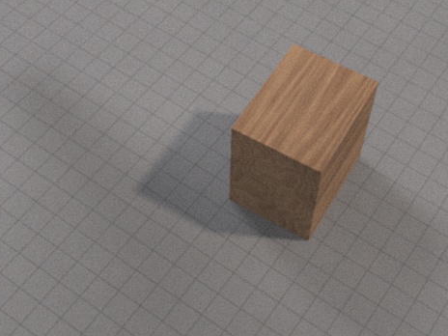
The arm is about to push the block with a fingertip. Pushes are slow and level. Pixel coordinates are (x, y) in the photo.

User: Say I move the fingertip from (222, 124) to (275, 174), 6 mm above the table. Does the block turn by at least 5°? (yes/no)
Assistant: yes
